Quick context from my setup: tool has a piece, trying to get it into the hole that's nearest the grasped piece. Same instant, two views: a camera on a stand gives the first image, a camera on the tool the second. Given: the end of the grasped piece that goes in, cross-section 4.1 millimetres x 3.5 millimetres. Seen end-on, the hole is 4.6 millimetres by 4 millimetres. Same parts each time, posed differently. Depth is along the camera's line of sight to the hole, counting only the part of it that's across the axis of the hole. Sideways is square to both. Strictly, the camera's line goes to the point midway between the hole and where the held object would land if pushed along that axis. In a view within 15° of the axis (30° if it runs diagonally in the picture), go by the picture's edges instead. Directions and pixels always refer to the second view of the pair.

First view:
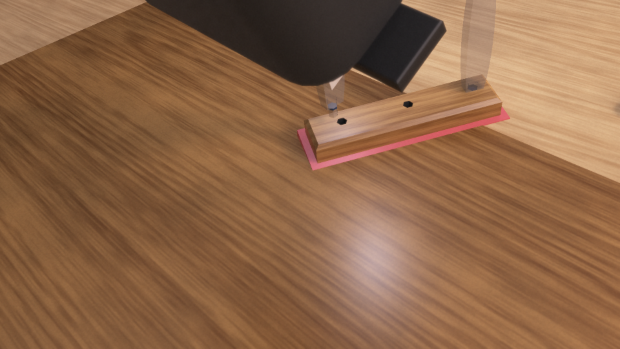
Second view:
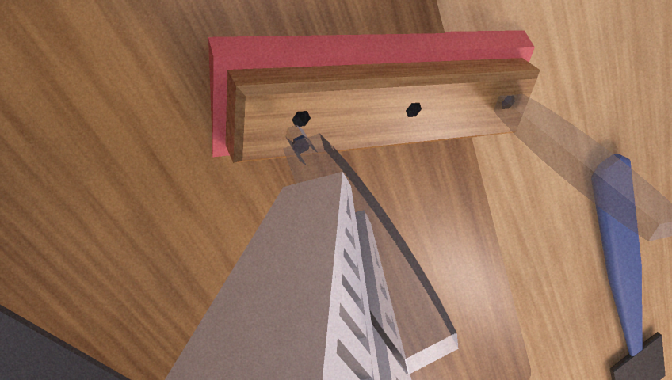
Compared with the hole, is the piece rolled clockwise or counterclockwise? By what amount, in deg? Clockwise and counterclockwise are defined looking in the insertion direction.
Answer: counterclockwise, 21°

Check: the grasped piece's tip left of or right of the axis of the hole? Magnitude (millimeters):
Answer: left, 3.0 mm
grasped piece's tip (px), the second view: (293, 132)
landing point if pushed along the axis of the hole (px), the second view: (286, 120)
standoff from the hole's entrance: 5.0 mm

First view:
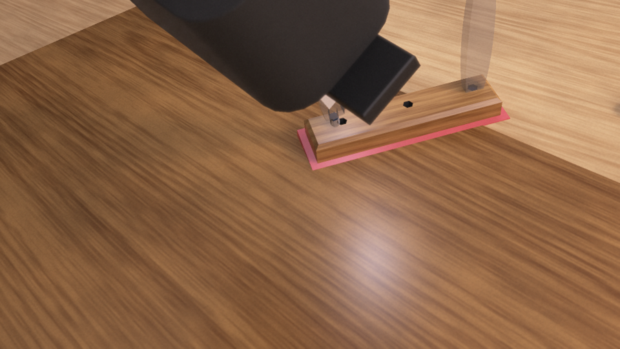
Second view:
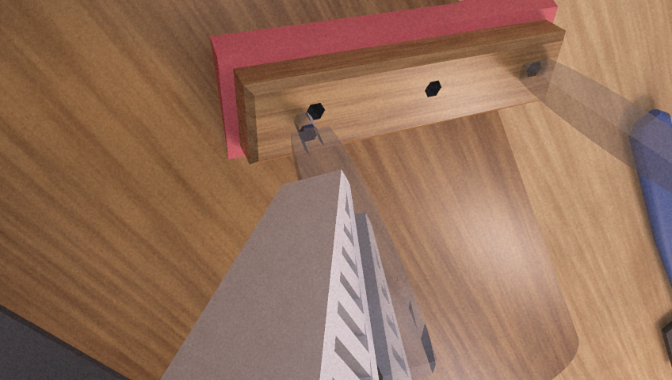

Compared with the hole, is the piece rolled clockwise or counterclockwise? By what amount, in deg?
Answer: counterclockwise, 5°

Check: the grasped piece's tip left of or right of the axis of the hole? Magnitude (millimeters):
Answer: left, 3.0 mm
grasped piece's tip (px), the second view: (302, 118)
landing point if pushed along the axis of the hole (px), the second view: (301, 117)
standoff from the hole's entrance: 0.5 mm

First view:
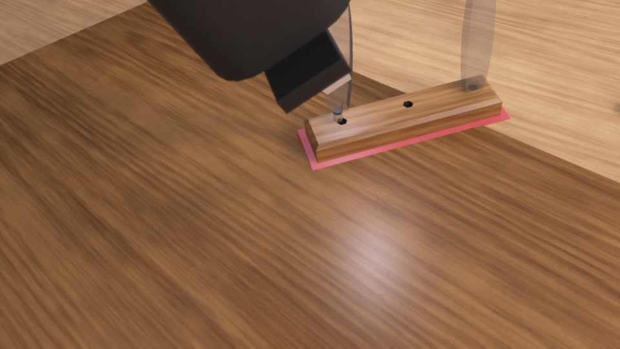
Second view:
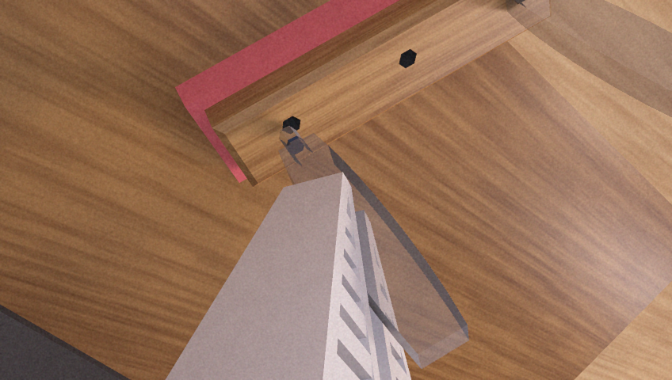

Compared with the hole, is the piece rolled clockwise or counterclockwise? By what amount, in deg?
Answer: clockwise, 7°

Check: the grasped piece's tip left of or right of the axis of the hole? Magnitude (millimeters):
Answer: left, 1.8 mm
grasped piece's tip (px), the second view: (287, 133)
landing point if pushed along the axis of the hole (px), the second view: (284, 129)
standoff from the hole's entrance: 1.8 mm

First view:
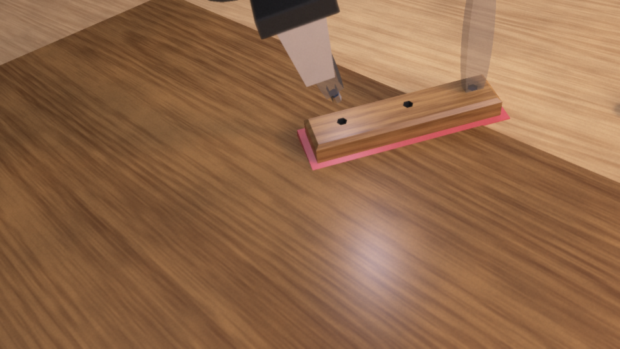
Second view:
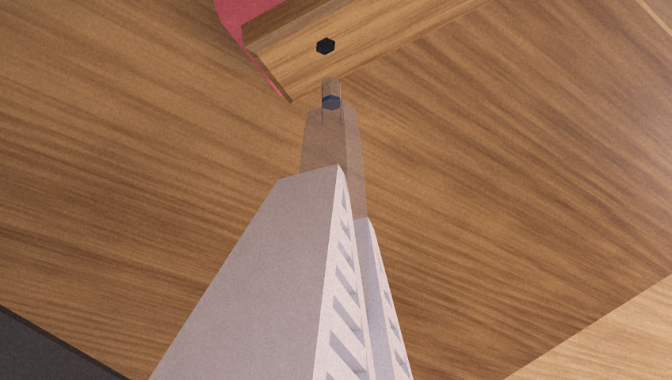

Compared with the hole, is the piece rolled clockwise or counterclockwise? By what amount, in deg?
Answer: counterclockwise, 11°

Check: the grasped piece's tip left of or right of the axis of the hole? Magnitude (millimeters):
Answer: left, 1.1 mm
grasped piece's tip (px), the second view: (331, 82)
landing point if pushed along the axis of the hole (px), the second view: (319, 45)
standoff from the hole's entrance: 11.6 mm
